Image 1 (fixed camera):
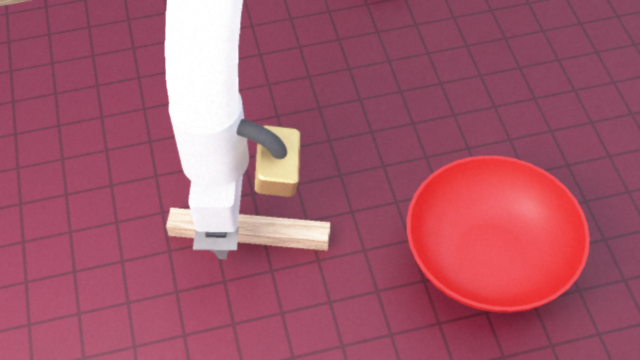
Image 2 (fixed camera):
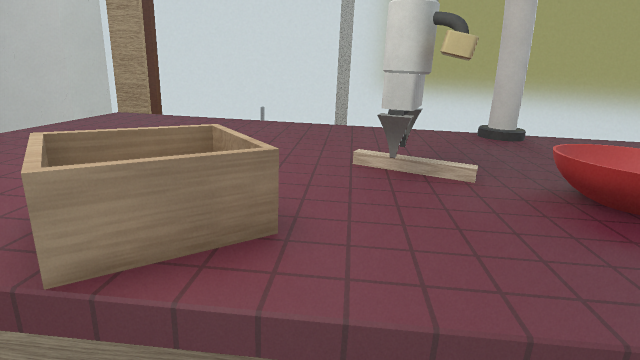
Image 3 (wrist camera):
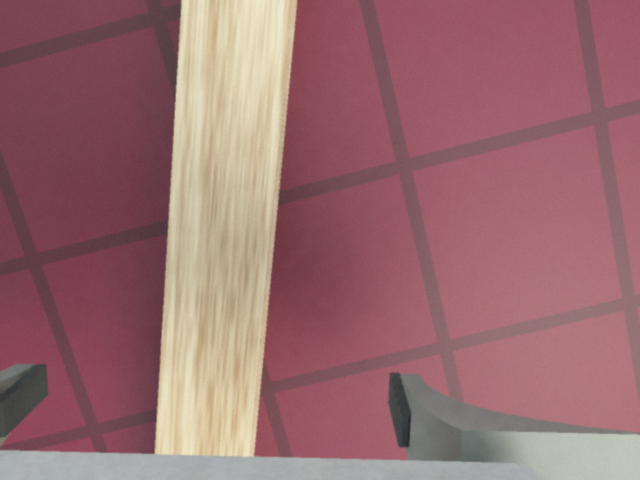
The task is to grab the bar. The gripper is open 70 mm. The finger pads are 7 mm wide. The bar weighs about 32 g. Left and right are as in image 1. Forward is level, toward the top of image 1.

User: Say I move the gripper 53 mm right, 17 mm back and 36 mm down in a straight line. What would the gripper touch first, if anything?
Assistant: The table
